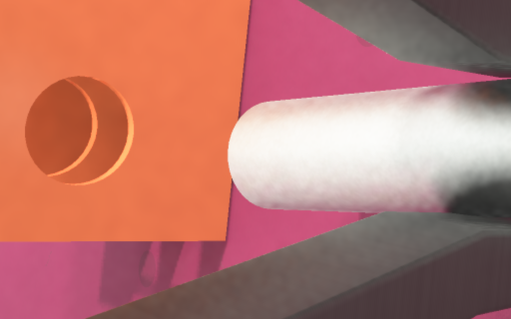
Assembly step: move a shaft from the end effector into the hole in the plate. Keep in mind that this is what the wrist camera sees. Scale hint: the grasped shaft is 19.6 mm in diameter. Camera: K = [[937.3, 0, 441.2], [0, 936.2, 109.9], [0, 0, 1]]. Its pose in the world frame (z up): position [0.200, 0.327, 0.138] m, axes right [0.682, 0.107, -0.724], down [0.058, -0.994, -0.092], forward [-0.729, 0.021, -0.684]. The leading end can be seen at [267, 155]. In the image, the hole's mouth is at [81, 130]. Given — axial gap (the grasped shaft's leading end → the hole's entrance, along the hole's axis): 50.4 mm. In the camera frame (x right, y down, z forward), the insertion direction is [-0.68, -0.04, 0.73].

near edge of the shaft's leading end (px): [231, 149]
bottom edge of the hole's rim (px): [72, 184]
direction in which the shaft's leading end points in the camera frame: [-0.73, 0.05, 0.69]
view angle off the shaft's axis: 36°
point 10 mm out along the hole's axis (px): [101, 133]
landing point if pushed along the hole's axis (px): [143, 137]
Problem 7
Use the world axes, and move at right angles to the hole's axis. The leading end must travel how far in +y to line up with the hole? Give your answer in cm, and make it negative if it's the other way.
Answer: 0.05
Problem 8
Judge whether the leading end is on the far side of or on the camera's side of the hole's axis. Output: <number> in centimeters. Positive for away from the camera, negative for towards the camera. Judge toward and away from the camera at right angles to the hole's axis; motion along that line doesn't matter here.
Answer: 1.41
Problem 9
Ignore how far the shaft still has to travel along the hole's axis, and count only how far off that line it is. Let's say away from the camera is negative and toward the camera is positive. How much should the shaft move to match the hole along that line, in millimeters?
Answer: +14.1 mm
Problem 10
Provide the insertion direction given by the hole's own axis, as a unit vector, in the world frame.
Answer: [-1.00, -0.02, 0.00]
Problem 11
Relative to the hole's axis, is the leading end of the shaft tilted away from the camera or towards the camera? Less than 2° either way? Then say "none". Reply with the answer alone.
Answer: towards
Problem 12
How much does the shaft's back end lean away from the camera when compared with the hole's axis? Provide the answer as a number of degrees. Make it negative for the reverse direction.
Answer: 3
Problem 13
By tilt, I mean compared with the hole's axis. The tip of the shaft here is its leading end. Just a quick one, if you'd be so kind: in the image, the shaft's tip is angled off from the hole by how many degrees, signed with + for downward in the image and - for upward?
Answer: +6°
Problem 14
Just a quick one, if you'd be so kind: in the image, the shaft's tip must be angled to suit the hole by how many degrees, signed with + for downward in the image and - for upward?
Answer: -6°
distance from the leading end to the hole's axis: 1.41 cm
